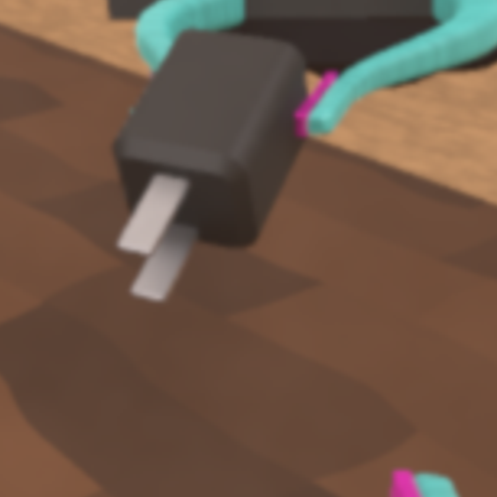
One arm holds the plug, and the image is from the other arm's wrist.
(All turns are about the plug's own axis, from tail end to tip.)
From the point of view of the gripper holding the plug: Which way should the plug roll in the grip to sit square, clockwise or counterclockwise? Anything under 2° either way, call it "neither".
clockwise
